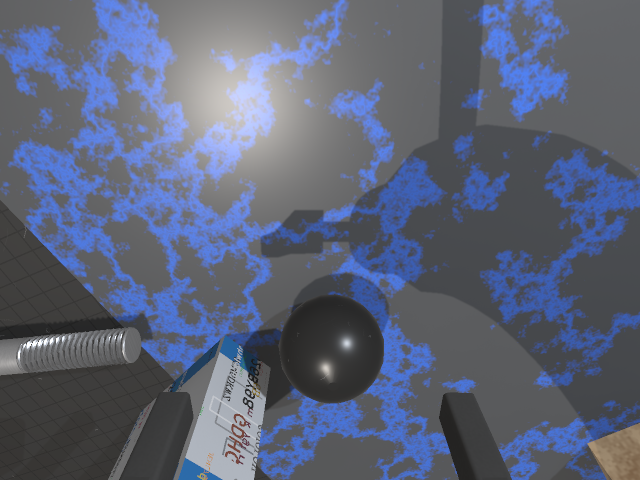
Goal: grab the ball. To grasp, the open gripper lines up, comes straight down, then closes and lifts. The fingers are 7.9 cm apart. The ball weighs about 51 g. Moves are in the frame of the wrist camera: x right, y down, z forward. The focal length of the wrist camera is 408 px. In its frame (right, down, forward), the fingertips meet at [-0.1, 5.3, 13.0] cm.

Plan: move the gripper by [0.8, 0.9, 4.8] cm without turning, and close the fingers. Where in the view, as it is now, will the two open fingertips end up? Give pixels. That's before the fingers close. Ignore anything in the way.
[245, 381] and [426, 382]

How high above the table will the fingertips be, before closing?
6.1 cm

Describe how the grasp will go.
The fingers miss it, and close on air.

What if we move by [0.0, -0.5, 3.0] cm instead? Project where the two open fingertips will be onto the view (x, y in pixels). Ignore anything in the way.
[216, 361] and [418, 361]

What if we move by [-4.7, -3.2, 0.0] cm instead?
[45, 303] and [294, 304]

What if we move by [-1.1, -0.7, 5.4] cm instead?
[205, 341] and [381, 341]

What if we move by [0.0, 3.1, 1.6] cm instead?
[206, 472] and [427, 472]

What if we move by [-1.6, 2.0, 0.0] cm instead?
[141, 469] and [389, 469]

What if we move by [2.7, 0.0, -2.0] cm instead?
[271, 435] and [563, 435]

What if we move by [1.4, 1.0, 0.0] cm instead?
[235, 438] and [483, 438]
